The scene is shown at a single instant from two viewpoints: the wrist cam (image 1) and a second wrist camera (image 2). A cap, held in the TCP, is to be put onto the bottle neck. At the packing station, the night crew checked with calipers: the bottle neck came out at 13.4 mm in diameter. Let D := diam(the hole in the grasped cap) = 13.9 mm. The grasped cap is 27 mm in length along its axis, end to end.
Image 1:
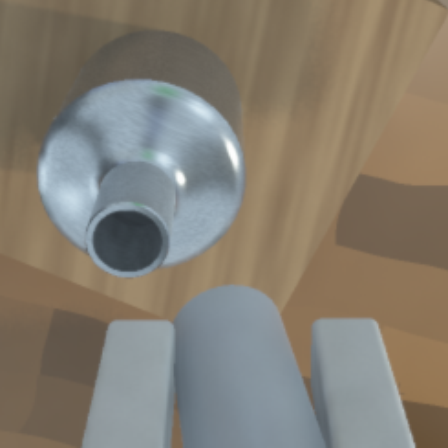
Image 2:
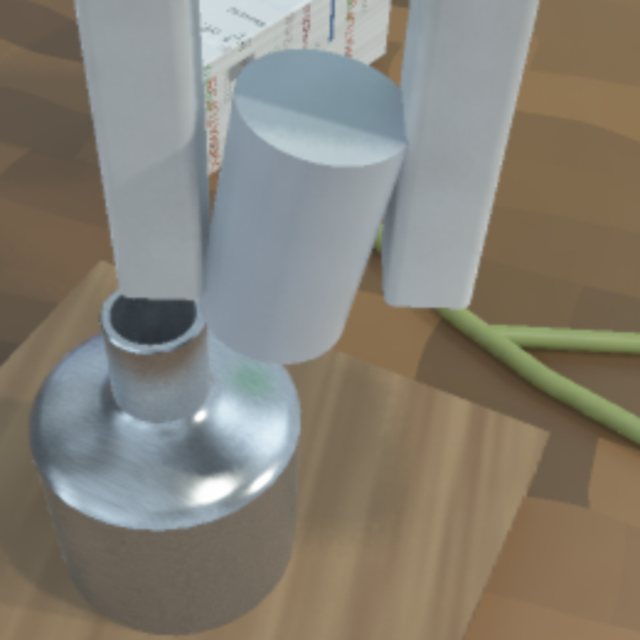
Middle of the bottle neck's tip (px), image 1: (127, 241)
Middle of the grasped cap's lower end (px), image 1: (225, 332)
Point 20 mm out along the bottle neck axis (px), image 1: (107, 329)
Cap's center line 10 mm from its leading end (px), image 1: (238, 386)
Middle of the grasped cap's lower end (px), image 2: (272, 307)
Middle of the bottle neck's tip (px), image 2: (153, 313)
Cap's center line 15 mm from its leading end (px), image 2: (298, 207)
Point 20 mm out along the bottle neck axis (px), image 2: (137, 184)
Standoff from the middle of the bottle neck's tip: 10 mm
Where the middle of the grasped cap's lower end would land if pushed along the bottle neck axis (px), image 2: (271, 367)
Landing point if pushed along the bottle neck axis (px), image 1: (225, 287)

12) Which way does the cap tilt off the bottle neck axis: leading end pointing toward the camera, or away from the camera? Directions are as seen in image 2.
Away

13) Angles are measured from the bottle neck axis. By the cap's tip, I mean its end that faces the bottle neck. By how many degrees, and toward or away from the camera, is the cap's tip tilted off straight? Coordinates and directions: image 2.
4 degrees, away from the camera.

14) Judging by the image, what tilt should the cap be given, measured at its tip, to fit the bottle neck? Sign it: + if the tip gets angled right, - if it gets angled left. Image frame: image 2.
9°

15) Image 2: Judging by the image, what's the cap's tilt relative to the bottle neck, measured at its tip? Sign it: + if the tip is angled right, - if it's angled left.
-9°

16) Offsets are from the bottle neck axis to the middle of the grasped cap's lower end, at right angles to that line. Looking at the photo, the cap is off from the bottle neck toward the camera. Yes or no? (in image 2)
Yes

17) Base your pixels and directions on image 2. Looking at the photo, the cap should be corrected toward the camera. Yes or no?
No
